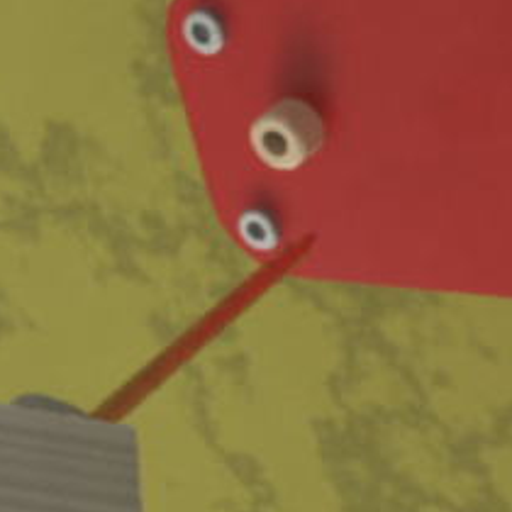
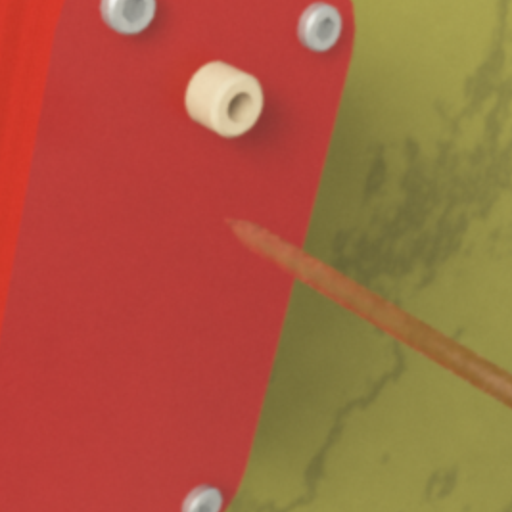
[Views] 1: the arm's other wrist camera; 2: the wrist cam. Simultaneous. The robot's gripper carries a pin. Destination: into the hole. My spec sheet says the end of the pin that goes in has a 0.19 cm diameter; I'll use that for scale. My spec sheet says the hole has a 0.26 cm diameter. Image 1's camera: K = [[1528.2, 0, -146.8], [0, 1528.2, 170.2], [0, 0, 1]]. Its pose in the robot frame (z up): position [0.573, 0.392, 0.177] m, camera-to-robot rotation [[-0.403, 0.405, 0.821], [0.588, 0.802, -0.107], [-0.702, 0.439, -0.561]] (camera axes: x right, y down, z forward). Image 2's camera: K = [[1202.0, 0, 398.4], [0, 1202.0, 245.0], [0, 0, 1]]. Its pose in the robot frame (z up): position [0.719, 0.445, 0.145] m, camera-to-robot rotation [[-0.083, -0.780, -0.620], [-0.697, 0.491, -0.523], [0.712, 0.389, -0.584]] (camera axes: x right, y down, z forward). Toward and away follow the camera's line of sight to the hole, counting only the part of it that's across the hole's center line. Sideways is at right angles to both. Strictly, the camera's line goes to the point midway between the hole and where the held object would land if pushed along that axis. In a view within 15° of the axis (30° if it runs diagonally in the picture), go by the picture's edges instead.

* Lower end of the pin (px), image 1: (316, 233)
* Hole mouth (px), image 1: (275, 143)
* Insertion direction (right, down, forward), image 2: [-0.71, -0.39, 0.58]
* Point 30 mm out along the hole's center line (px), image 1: (62, 310)
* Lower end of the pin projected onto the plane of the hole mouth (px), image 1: (357, 197)
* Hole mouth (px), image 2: (240, 107)
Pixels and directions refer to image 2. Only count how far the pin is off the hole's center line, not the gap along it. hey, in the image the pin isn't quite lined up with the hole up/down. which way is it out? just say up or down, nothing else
down
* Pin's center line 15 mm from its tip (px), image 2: (362, 302)
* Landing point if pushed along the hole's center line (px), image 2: (173, 188)
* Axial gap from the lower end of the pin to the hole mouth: 6.7 mm
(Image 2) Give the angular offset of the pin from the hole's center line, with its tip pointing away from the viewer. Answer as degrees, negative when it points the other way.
0
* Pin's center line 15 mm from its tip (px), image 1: (213, 322)
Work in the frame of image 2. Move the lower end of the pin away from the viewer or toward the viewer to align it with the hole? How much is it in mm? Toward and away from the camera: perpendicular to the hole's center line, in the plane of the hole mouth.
Away, 2.1 mm
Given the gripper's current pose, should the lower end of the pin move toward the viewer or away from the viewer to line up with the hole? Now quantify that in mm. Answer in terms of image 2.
Away, 2.1 mm
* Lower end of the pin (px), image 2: (226, 220)
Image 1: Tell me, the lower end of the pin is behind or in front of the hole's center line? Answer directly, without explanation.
In front
